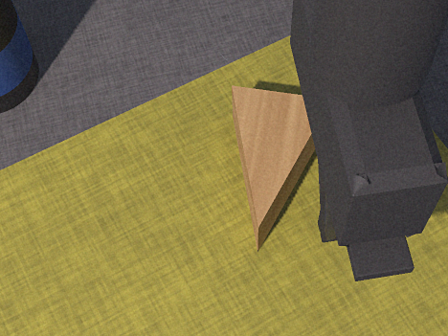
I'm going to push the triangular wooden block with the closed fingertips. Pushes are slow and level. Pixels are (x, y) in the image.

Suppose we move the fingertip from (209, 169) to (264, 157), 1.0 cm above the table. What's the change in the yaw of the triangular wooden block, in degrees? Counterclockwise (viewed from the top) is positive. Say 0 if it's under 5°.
0
